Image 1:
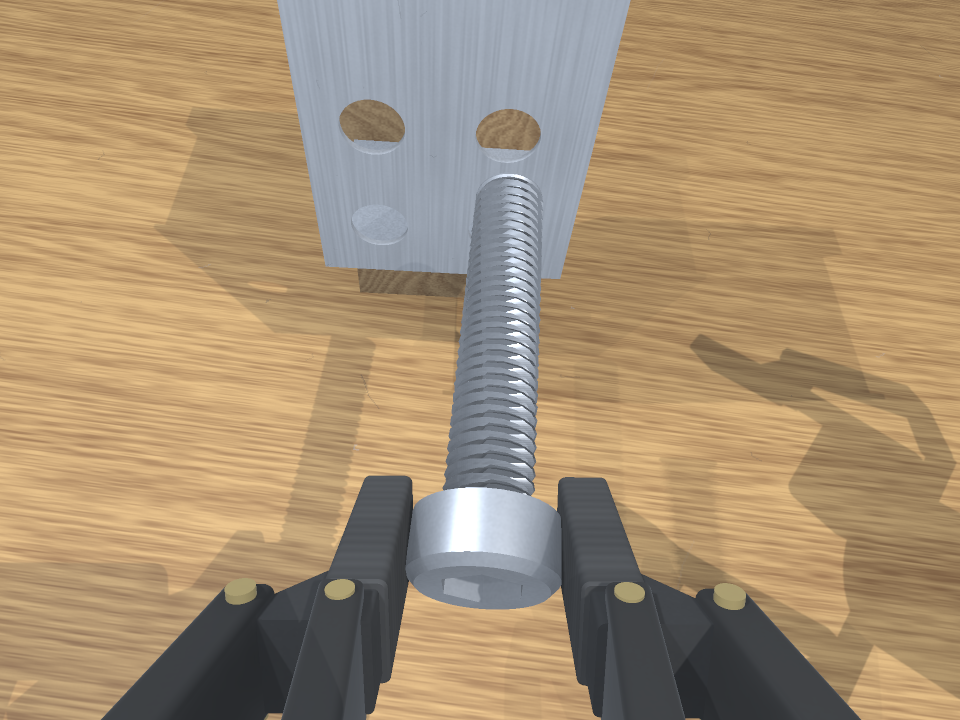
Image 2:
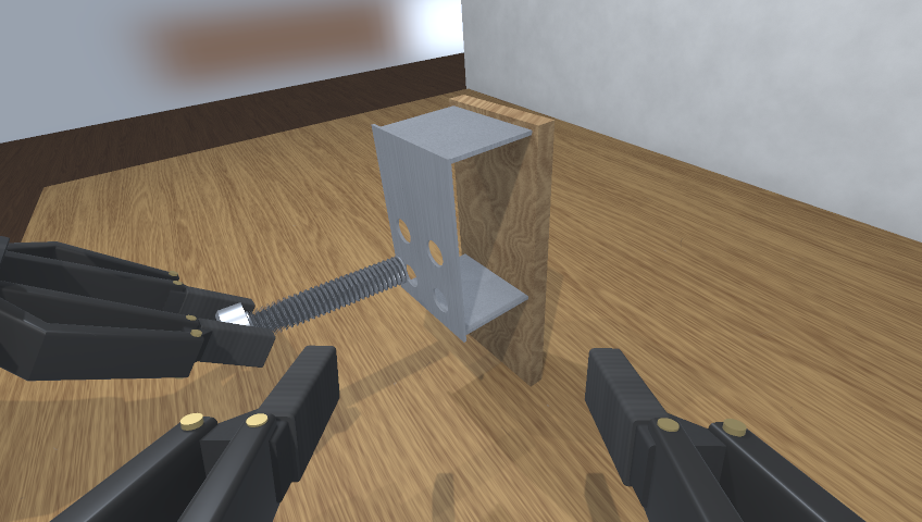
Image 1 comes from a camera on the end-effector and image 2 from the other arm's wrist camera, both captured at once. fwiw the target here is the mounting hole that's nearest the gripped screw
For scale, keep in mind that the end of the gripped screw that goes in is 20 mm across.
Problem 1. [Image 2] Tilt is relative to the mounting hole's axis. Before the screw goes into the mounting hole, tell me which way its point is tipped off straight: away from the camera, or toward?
Toward

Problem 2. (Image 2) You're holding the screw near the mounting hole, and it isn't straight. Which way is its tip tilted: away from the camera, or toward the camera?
toward

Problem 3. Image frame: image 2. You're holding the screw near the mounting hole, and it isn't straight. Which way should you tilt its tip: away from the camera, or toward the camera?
away

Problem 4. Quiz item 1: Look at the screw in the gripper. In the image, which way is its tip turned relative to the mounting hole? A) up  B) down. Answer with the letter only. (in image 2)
B

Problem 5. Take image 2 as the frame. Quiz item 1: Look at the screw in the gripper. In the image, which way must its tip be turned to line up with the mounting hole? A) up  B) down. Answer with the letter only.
A

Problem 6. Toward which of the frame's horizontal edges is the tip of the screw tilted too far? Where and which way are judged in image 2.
Toward the bottom edge
